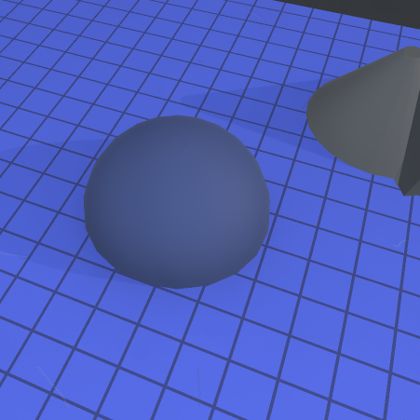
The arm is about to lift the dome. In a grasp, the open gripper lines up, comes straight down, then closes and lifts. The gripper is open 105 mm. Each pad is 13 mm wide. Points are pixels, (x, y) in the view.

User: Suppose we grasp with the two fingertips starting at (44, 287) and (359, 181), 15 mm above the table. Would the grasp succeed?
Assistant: No.
